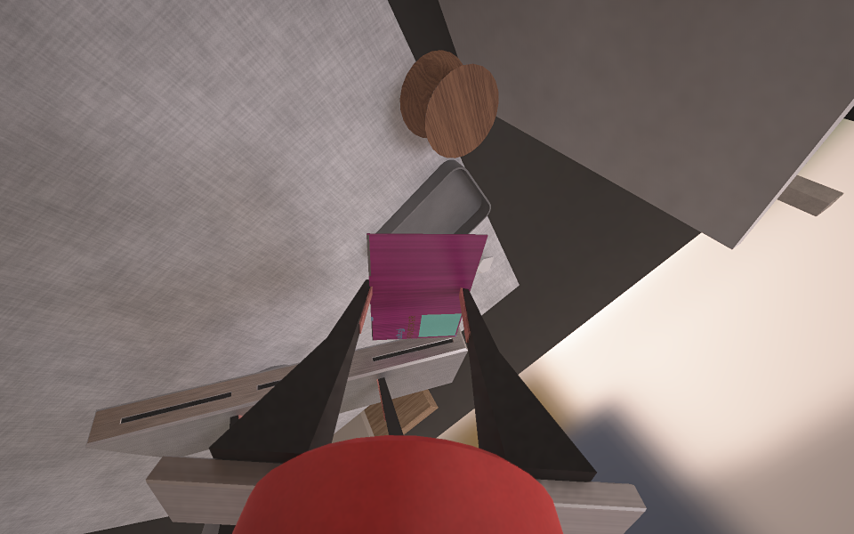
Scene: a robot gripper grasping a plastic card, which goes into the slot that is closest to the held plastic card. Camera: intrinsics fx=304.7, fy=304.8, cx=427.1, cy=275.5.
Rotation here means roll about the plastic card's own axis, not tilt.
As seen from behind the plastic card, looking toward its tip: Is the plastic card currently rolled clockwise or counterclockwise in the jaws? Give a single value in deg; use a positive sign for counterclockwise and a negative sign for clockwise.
8.4

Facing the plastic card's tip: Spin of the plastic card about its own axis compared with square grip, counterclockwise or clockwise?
Clockwise

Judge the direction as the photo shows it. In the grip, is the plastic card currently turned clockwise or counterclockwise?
Counterclockwise

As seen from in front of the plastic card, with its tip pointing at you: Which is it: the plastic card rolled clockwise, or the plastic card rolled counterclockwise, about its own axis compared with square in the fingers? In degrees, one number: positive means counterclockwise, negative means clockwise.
-8.4
